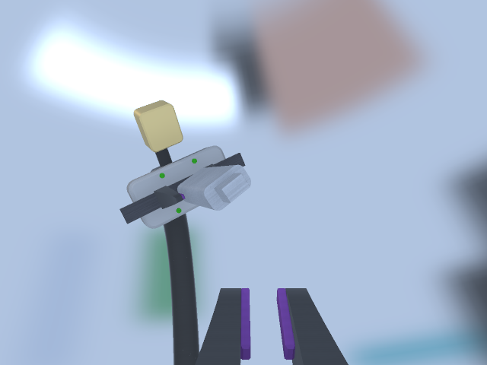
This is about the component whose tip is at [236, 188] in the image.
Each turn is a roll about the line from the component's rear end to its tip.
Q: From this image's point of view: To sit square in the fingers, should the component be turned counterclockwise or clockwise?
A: Clockwise
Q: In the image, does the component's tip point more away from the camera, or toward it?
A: Toward
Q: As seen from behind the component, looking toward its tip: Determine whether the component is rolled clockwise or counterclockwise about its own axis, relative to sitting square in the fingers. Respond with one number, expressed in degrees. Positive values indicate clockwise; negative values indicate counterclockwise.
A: 11
